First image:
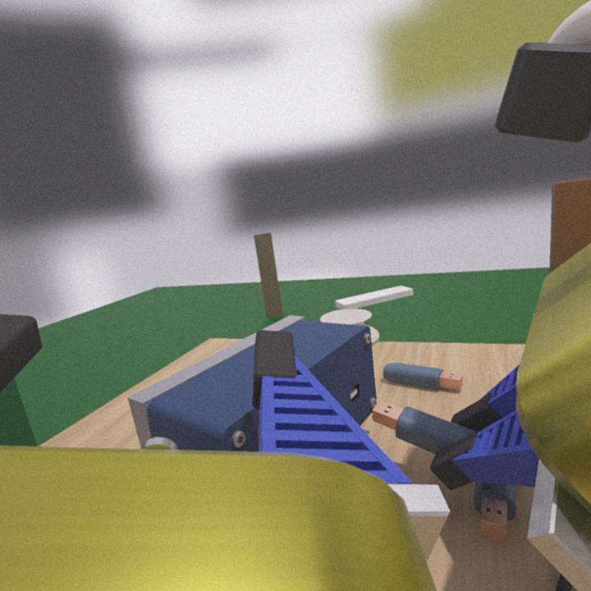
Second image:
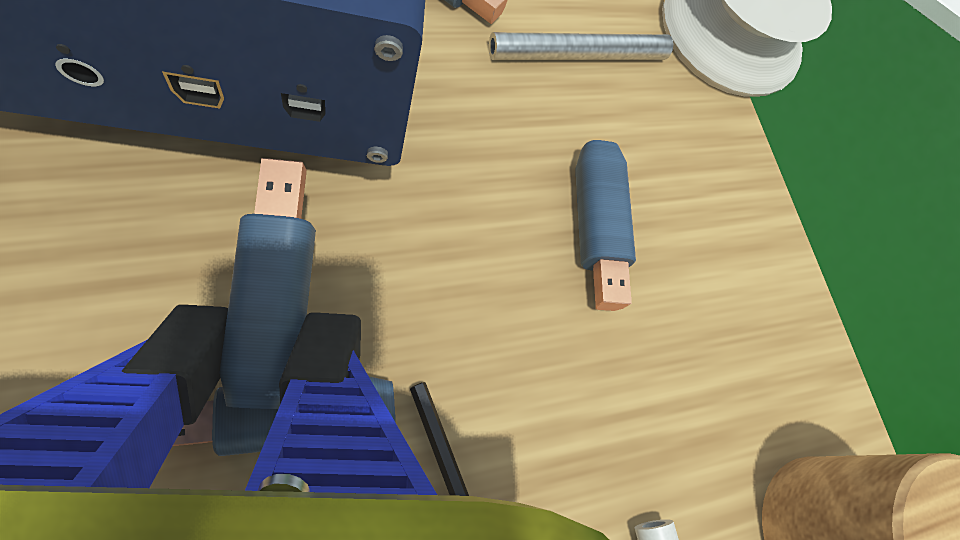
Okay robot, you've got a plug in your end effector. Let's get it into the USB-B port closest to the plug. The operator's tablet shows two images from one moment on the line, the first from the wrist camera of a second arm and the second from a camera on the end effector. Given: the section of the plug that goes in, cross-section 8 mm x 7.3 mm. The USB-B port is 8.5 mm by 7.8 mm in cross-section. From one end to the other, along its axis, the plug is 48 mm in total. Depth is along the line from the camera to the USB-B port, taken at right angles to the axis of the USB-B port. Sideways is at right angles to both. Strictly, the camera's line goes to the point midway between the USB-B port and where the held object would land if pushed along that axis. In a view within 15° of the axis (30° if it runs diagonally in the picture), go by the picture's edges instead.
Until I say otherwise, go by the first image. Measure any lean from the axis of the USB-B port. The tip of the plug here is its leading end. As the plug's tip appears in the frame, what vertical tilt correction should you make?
Tip tilted down
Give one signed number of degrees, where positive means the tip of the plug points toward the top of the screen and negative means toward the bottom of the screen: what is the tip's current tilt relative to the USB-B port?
8
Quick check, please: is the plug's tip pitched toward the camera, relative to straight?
Yes
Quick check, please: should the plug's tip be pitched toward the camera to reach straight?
No
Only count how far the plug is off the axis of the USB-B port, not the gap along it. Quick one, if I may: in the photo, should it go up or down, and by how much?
Up, 5.5 mm
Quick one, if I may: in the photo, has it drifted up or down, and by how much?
Down, 5.5 mm
